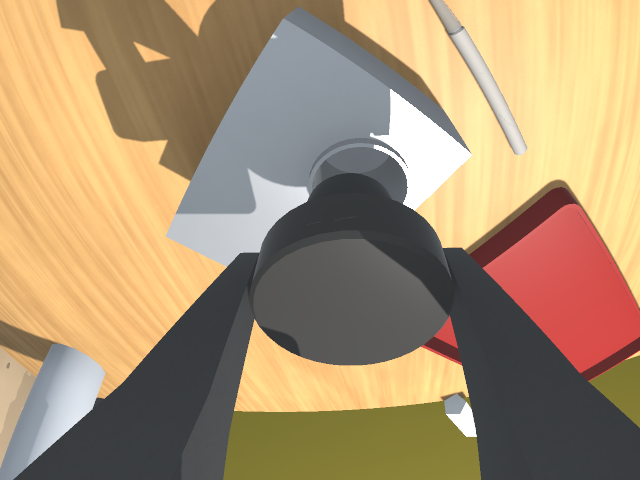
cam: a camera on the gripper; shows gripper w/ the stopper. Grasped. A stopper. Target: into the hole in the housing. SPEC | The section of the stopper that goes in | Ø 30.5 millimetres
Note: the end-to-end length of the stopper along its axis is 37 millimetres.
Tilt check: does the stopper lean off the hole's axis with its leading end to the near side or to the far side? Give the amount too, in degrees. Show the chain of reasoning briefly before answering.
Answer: If it were straight, the stopper would be seen about 37° from end-on
It's seen about 35° from end-on
Its rear end leans 37 - 35 = 2° to the near side, so its leading end points to the far side
Final answer: 2° to the far side
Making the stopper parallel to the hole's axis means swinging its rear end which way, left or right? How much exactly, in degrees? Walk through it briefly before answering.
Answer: Leading end at (349, 211)
30 mm back along its center line: (351, 290)
If it were straight, that would be at (351, 293)
The difference has a component of 0.5 px right
At about 4.56 px/mm, that's 0.5 / 4.56 = 0.1 mm
Its rear end leans asin(0.1 / 30) = 0° that way
Final answer: 0°
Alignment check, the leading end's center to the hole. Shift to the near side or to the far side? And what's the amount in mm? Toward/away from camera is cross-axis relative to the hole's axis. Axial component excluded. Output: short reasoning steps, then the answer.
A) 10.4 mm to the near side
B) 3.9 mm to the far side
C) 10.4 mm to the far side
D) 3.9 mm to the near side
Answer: Leading end at (349, 211), hole at (360, 189)
Gap along the axis ≈ 16.3 mm
Pushed straight in, it lands at (349, 180)
Its miss has a component of 10.1 px to the near side
Scale that way ≈ 2.61 px/mm
Offset = 10.1 / 2.61 = 3.9 mm
Final answer: B
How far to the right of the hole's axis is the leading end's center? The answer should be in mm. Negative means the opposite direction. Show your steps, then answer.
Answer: Leading end at (349, 211), hole at (360, 189)
Gap along the axis ≈ 16.3 mm
Pushed straight in, it lands at (349, 180)
Its miss has a component of 10.6 px left
Scale that way ≈ 3.12 px/mm
Offset = 10.6 / 3.12 = 3.4 mm
Final answer: -3.4
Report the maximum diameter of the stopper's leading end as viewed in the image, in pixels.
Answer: 86
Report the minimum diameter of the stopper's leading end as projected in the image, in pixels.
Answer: 71
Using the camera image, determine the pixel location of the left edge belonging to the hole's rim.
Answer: (312, 192)
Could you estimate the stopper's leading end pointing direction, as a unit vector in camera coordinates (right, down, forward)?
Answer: [0.05, -0.64, 0.77]
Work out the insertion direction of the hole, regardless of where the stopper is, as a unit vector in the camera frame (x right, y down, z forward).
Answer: [0.05, -0.67, 0.74]
